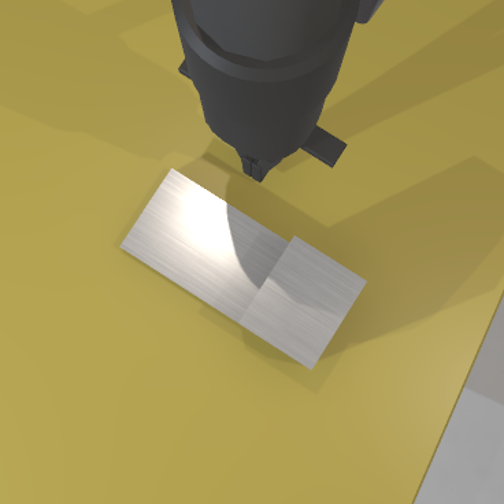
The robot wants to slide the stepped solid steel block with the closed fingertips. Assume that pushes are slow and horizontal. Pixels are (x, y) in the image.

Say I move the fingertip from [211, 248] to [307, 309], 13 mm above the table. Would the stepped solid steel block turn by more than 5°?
No
